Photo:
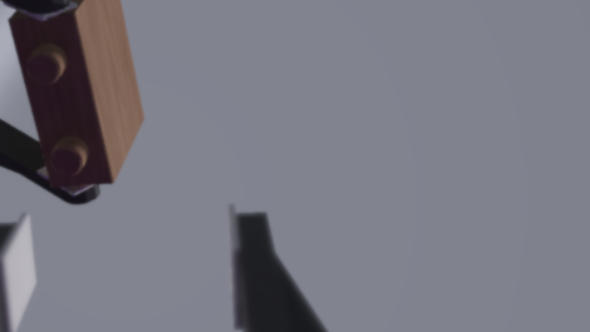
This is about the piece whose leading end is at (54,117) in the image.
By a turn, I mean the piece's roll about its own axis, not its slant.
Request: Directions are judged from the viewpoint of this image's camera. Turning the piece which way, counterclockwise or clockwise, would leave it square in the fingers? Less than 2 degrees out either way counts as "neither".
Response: Clockwise
